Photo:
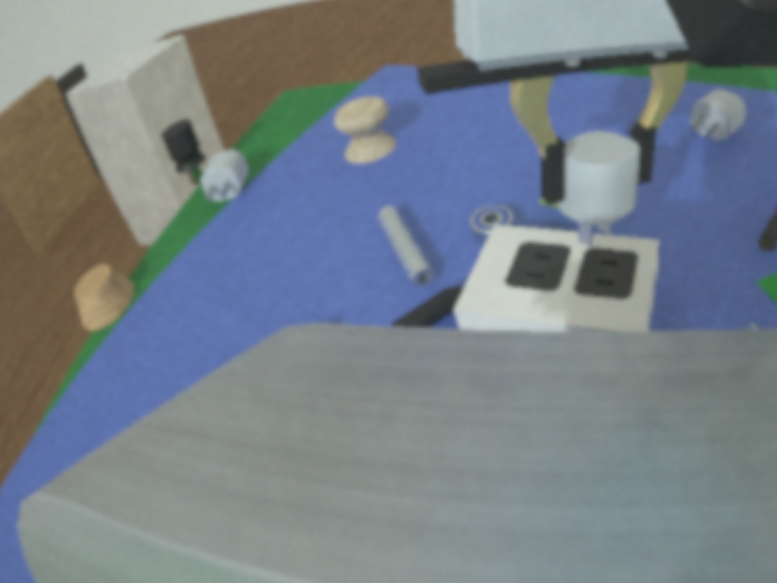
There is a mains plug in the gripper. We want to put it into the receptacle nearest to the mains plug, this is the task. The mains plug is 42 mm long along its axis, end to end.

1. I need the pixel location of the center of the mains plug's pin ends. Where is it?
(595, 237)
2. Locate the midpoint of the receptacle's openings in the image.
(607, 272)
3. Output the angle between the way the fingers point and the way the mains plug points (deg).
0°
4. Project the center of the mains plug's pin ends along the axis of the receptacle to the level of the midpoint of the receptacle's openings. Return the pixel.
(596, 276)
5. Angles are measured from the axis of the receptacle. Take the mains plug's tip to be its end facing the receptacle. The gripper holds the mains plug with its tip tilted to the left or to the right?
The tip is tilted to the left.
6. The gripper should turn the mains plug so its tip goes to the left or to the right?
So the tip goes to the right.
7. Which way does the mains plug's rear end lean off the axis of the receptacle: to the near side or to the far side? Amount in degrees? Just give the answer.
Far side, 6°
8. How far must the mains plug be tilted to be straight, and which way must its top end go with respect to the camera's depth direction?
6 degrees, top end toward the camera
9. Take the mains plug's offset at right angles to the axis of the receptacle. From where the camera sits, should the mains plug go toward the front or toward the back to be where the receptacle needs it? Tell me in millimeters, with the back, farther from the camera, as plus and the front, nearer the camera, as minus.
+2.8 mm
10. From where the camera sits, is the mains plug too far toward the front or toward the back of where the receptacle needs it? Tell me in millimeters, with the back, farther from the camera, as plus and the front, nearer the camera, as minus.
-2.8 mm
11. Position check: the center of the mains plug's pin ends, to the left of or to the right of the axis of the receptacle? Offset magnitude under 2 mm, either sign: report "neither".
Left
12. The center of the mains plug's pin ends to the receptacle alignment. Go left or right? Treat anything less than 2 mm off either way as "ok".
Right
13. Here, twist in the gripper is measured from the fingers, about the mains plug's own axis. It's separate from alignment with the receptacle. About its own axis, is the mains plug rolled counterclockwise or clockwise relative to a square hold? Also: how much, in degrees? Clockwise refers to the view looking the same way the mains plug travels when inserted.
Counterclockwise, 23°
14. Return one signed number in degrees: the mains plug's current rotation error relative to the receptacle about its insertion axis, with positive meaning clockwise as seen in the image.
30
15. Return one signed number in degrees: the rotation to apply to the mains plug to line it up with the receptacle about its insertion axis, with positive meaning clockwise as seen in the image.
-30
